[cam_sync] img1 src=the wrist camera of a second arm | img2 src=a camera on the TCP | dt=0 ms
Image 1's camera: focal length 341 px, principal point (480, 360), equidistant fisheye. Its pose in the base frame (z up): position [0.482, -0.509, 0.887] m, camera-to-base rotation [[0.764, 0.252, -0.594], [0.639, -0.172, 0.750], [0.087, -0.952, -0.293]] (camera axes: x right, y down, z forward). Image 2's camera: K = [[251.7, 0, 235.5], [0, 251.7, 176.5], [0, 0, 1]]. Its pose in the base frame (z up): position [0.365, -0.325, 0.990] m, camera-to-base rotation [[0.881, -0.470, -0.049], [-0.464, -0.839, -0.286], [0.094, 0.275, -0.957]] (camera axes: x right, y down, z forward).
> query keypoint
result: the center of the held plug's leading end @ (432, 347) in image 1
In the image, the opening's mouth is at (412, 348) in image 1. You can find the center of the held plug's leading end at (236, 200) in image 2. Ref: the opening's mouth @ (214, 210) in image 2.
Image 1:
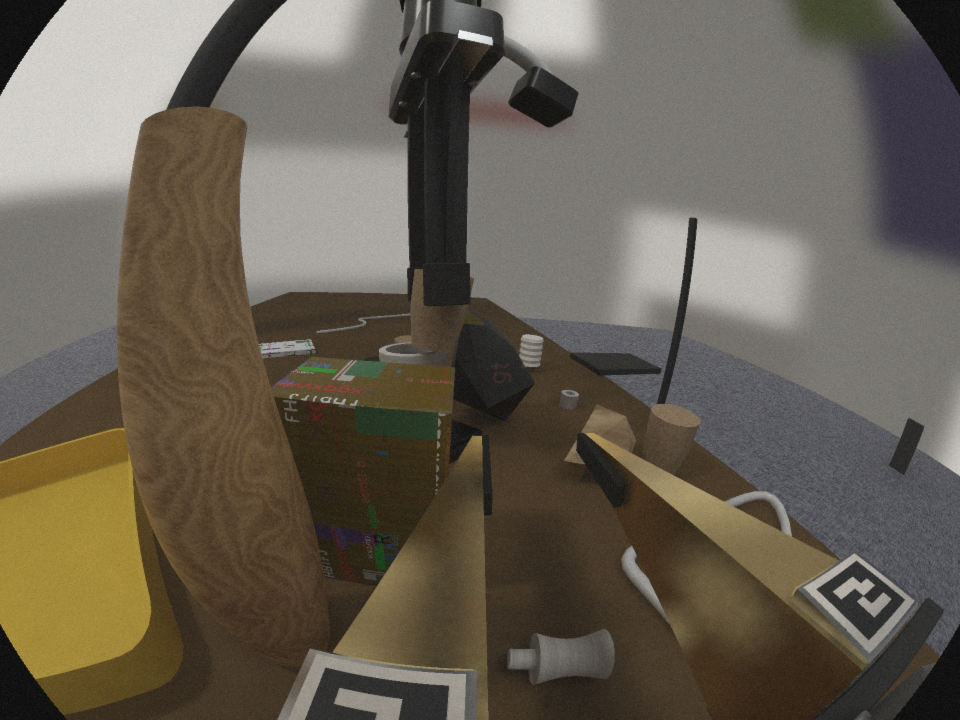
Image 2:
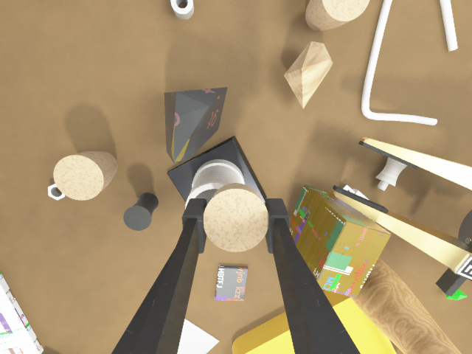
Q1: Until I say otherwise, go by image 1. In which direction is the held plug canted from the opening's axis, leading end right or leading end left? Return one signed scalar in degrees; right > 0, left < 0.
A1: -9
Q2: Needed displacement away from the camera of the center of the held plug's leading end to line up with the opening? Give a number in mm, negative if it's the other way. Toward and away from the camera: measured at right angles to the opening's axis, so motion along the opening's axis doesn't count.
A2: 12.1
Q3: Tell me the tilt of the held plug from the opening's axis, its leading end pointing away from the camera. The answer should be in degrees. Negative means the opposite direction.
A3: -2
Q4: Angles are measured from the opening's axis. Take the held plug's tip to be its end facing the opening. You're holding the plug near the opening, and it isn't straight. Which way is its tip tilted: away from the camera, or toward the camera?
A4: toward
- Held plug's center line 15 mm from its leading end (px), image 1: (436, 320)
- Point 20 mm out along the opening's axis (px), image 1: (411, 314)
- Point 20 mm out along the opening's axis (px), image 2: (212, 225)
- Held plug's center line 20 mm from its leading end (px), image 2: (236, 209)
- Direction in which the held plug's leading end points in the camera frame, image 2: [0.00, -0.16, 0.99]
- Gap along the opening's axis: 2.3 mm
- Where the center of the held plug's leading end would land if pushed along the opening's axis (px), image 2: (235, 199)
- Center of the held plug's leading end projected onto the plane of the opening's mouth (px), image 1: (432, 351)
